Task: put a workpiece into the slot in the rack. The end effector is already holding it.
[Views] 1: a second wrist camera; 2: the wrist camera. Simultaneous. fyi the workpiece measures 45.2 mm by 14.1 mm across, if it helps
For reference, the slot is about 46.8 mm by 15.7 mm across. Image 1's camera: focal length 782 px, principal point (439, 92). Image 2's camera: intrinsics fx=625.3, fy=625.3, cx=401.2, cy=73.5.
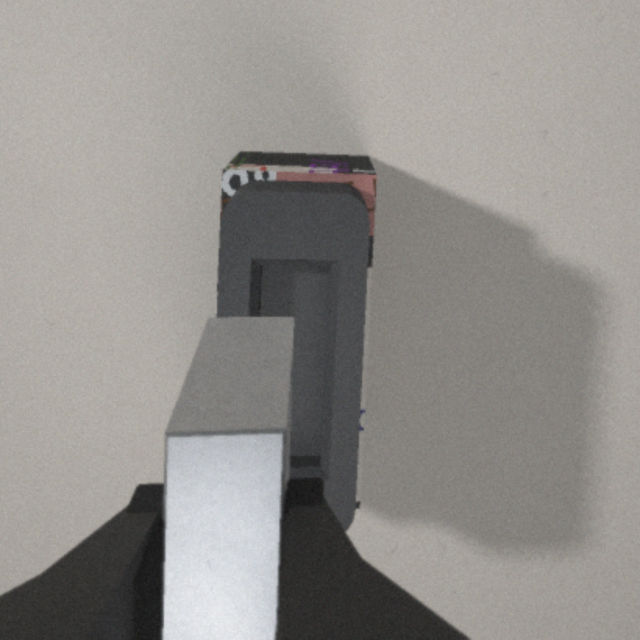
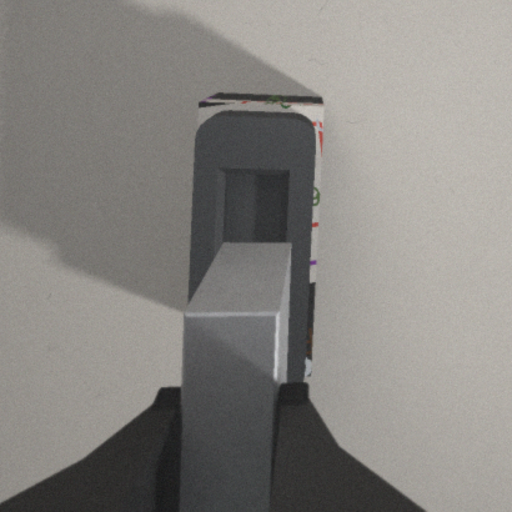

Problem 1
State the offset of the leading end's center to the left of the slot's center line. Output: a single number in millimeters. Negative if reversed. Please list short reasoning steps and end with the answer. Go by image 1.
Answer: Leading end at (248, 446), slot at (290, 370)
Gap along the axis ≈ 43.9 mm
Pushed straight in, it lands at (267, 351)
Its miss has a component of 25.7 px to the left
Scale that way ≈ 4.48 px/mm
Offset = 25.7 / 4.48 = 5.7 mm
Final answer: 5.7
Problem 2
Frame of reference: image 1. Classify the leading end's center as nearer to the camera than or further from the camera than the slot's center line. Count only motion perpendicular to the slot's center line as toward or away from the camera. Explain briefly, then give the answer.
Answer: Image 1: leading end at (248, 446), slot at (290, 370)
Image 2: leading end at (254, 348), slot at (249, 258)
Let g be the gap along the axis, d the offset away from image 1's camera, and s the offset to the right in image 1
s ≈ -5.7 mm
In image 1 it looks 12.5 mm out along the axis: 0.37 g + 0.93 d + 0.04 s = 12.5
In image 2 it looks 17.3 mm out along the axis: 0.33 g - 0.94 d + 0.12 s = 17.3
Solving: g = 43.8 mm, d = -3.7 mm
Final answer: nearer
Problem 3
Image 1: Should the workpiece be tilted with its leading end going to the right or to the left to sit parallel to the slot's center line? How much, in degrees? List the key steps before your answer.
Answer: Leading end at (248, 446)
30 mm back along its center line: (228, 564)
If it were straight, that would be at (225, 557)
The difference has a component of 4.7 px to the right
At about 7.73 px/mm, that's 4.7 / 7.73 = 0.6 mm
Its tail end leans asin(0.6 / 30) = 1° that way, so its leading end points to the left
Final answer: 1° right
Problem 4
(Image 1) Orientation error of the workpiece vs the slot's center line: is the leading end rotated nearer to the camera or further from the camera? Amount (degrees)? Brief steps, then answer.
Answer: Leading end at (248, 446)
30 mm back along its center line: (228, 564)
If it were straight, that would be at (225, 557)
The difference has a component of 6.4 px further from the camera
At about 7.51 px/mm, that's 6.4 / 7.51 = 0.9 mm
Its tail end leans asin(0.9 / 30) = 2° that way, so its leading end points nearer to the camera
Final answer: 2° nearer
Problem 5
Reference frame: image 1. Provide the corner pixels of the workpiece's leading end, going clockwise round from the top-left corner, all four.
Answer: (211, 319), (292, 318), (283, 569), (204, 573)
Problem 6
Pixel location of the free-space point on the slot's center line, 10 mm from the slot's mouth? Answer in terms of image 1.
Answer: (288, 388)
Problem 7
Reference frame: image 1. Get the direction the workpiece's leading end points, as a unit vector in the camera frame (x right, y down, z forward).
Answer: [-0.16, -0.07, 0.99]
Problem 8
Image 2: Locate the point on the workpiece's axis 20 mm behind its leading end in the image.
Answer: (242, 397)
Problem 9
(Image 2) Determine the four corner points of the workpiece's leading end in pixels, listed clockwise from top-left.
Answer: (225, 244), (289, 244), (282, 451), (218, 453)
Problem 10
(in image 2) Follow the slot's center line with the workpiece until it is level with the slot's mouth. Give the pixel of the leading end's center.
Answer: (268, 274)
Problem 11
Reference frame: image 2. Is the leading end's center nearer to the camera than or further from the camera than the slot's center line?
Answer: further
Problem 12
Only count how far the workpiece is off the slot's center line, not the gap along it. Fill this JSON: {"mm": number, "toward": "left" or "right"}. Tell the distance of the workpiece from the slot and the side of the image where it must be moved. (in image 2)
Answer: {"mm": 6.0, "toward": "left"}
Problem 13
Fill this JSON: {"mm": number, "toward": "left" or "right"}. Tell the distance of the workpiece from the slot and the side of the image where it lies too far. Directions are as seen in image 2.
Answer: {"mm": 6.0, "toward": "right"}
